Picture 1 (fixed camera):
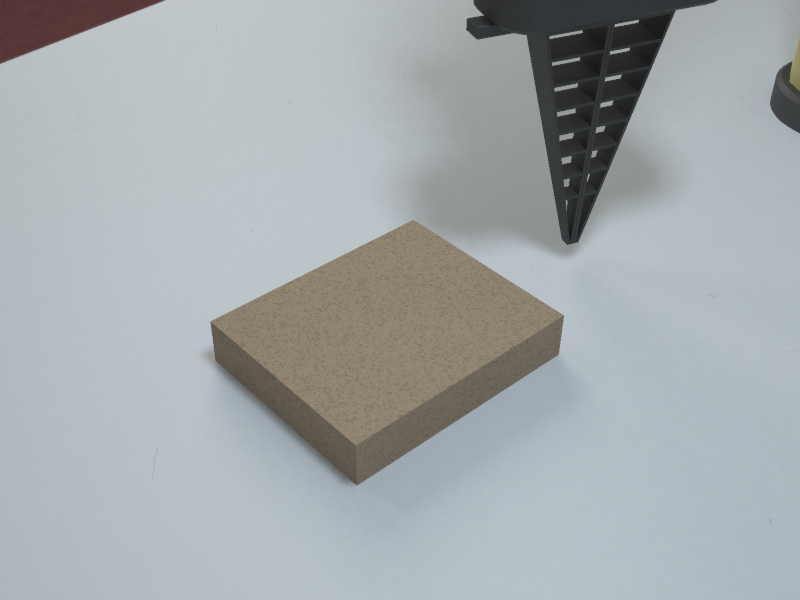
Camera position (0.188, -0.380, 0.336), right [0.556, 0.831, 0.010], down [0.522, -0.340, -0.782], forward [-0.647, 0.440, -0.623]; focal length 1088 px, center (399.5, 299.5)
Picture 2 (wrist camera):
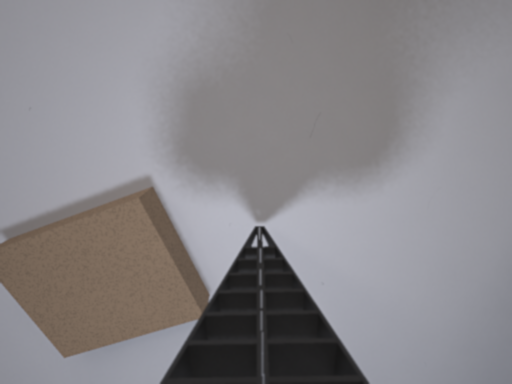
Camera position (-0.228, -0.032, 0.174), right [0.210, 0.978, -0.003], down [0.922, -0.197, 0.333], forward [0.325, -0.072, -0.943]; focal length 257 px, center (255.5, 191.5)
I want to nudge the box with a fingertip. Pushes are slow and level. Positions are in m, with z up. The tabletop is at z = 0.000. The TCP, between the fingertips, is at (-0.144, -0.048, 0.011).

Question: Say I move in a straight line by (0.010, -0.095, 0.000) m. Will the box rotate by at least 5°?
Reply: No.

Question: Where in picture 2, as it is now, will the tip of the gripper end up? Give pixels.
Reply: (138, 265)
